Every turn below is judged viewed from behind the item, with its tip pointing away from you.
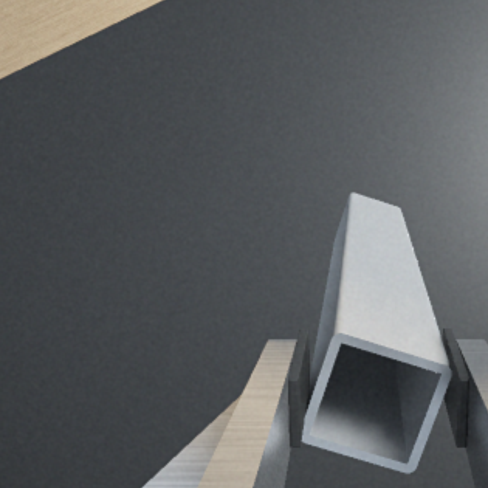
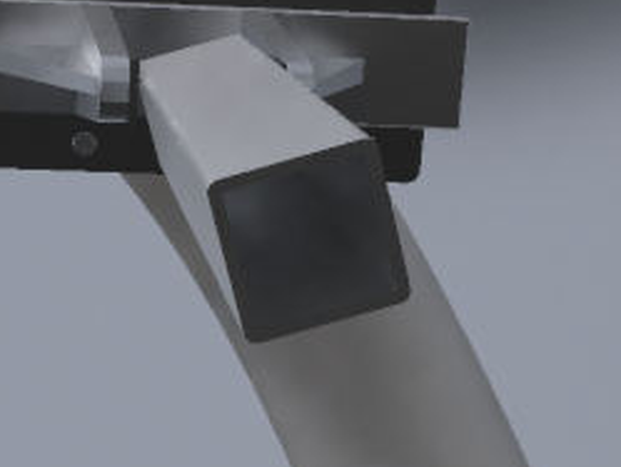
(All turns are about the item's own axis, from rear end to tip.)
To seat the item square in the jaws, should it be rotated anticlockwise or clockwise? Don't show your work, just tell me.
Anticlockwise

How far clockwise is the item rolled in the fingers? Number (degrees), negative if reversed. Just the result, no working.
18
